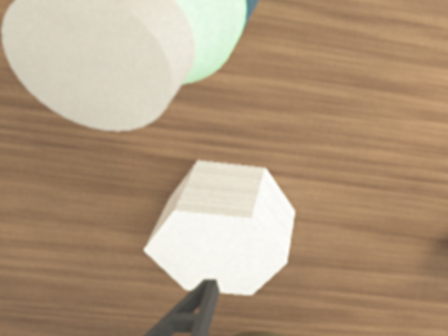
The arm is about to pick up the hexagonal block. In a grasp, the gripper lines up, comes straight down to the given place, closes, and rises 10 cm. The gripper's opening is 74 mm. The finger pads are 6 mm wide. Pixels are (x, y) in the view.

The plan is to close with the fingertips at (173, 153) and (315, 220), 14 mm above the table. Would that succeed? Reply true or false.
false
